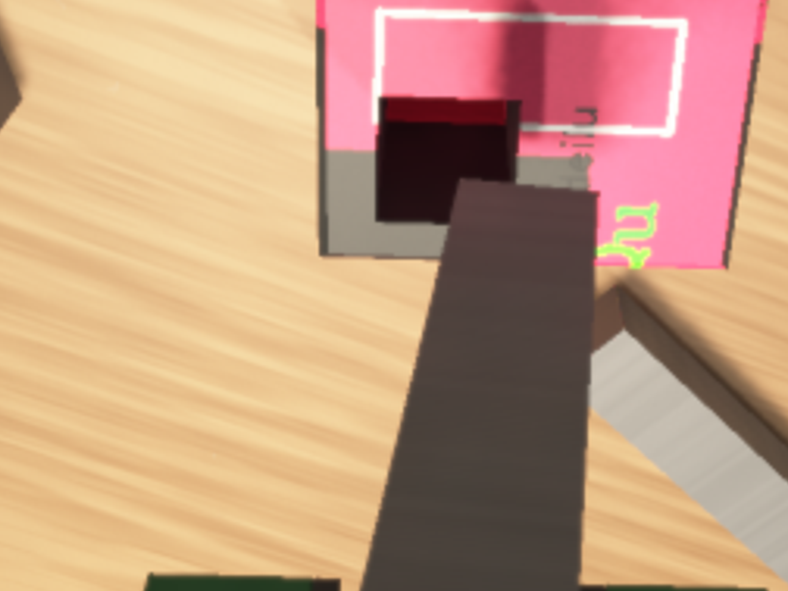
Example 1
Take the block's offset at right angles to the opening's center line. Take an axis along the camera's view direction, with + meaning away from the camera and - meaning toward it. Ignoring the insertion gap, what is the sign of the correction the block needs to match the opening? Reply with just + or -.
+
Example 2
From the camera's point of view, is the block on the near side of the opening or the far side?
The near side.
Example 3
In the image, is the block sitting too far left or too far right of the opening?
Right
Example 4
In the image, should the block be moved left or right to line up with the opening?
Left
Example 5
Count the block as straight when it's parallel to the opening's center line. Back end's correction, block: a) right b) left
a
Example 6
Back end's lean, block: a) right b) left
b
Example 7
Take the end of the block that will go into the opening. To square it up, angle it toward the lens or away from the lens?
Away from the lens
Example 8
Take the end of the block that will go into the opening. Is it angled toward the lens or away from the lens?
Toward the lens
